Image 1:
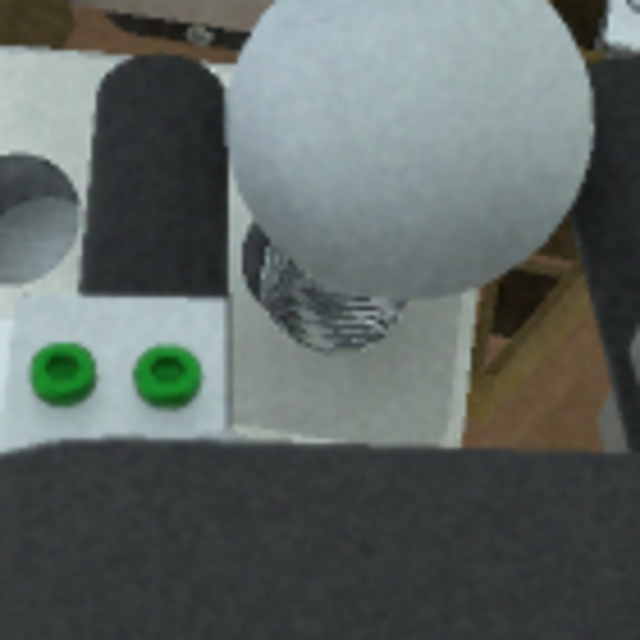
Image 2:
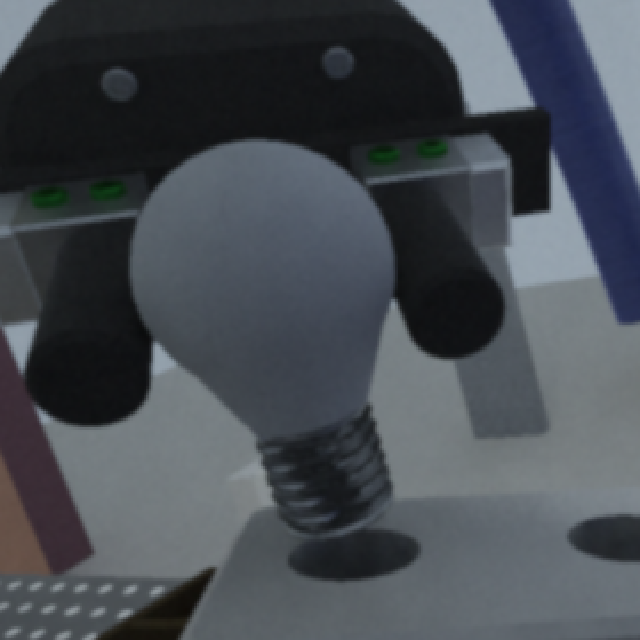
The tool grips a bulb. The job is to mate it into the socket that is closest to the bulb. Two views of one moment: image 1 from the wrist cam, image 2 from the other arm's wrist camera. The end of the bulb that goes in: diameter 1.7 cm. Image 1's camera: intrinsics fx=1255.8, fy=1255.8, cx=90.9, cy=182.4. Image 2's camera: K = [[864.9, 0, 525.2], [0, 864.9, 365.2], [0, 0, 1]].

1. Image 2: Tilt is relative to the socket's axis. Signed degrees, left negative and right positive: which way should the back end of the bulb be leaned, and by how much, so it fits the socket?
+12°
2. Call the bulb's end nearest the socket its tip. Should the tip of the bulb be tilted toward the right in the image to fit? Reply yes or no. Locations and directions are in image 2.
no
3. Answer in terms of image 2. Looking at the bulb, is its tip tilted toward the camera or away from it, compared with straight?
away
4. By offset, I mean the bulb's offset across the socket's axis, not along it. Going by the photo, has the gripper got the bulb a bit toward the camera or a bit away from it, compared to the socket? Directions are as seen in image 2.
A bit away from the camera, 5.6 mm.
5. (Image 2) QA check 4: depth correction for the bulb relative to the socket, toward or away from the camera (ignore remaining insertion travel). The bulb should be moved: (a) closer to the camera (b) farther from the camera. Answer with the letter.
a
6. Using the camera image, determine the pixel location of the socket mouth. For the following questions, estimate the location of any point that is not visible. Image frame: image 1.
[317, 256]
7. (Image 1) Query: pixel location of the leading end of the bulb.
[329, 291]
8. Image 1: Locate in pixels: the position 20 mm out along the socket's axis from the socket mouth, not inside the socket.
[309, 200]
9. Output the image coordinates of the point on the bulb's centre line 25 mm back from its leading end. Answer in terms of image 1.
[375, 186]
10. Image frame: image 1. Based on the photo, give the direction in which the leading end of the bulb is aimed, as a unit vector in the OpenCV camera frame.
[-0.02, 0.50, 0.87]
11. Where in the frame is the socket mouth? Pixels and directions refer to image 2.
[355, 553]
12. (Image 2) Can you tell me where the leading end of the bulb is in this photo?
[339, 510]
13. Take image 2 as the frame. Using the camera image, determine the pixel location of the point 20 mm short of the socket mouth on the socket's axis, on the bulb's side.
[348, 415]
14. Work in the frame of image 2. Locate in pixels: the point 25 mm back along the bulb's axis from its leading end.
[293, 354]
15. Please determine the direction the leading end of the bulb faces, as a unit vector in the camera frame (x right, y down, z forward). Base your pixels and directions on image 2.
[0.17, 0.91, 0.38]
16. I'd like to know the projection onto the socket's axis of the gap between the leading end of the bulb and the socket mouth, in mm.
4.5
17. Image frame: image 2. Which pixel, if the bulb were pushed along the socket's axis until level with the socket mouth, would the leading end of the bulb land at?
[341, 539]
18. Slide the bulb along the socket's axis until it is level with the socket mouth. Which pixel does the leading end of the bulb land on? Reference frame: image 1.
[330, 301]
